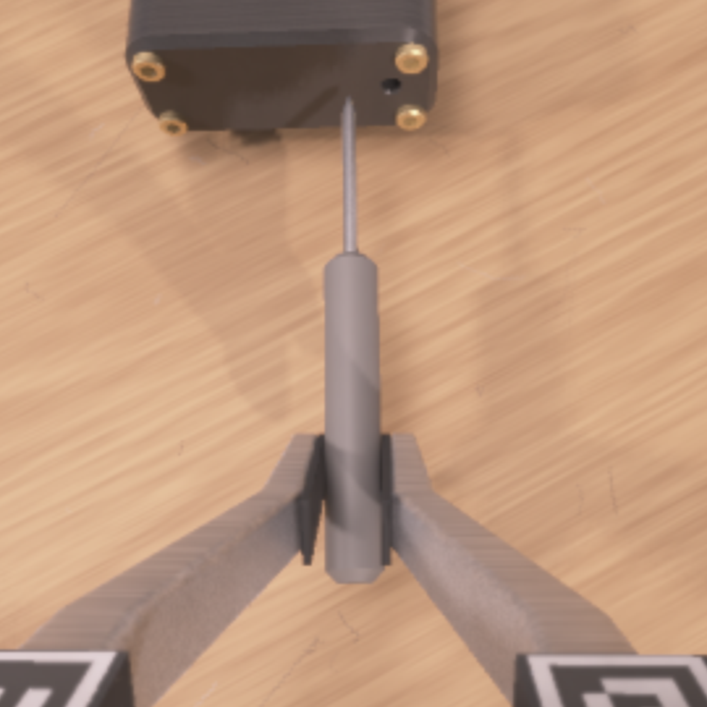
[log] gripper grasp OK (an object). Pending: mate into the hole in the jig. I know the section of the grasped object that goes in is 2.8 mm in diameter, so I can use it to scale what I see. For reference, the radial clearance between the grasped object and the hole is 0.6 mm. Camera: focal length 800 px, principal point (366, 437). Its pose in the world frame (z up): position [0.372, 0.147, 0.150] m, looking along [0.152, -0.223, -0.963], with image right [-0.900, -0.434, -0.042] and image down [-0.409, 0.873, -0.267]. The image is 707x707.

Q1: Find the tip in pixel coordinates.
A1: (348, 96)
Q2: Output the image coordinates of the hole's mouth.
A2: (391, 86)
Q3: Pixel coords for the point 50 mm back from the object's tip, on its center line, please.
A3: (351, 327)
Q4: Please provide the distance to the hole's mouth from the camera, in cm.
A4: 18.1 cm
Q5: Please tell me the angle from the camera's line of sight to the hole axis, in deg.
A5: 50.9 degrees
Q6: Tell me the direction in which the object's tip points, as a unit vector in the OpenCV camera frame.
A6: [-0.02, -0.97, 0.25]
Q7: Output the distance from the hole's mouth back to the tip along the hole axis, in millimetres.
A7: 4.5 mm
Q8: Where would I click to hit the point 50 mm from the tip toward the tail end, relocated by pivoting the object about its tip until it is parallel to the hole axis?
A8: (347, 325)
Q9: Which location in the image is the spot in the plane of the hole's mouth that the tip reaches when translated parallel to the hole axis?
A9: (348, 77)
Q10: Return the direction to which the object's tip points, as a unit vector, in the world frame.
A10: [0.45, -0.89, 0.02]
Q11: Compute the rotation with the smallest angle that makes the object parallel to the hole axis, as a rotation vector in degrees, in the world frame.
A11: [1, 0, -1]
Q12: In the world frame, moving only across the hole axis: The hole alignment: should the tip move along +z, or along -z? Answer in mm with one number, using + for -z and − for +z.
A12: 3.1
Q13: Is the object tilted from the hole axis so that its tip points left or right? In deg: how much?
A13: Left, 0.9 degrees
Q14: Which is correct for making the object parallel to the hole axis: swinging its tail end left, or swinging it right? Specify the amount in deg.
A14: Left, 0.9 degrees
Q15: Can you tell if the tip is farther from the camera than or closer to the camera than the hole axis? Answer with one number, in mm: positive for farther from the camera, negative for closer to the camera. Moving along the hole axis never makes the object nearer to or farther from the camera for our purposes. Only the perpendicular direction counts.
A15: -2.8
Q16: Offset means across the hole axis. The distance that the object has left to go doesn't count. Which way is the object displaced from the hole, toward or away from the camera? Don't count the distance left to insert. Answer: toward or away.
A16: toward
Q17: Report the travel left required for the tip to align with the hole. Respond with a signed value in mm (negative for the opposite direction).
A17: -8.7
